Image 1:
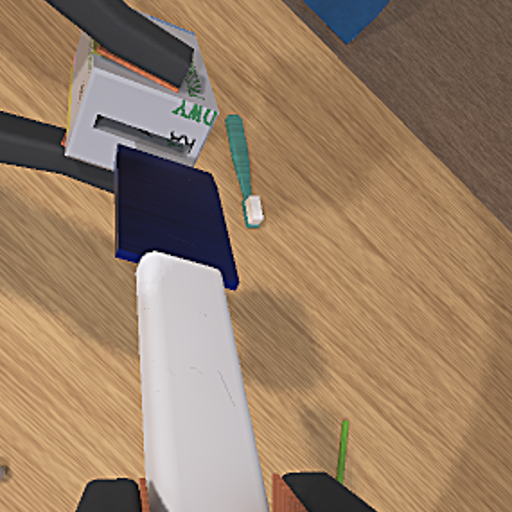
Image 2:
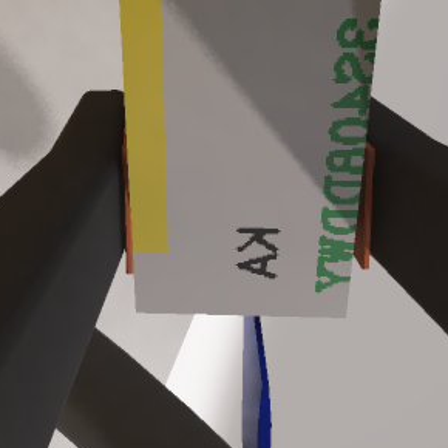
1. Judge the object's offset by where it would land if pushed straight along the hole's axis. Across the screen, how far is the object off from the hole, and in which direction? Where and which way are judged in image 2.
5.5 mm to the right
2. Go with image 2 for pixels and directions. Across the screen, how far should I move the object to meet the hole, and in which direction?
5.5 mm to the left
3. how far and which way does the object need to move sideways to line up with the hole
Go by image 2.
5.5 mm left
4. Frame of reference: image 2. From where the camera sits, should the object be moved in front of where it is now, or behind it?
in front
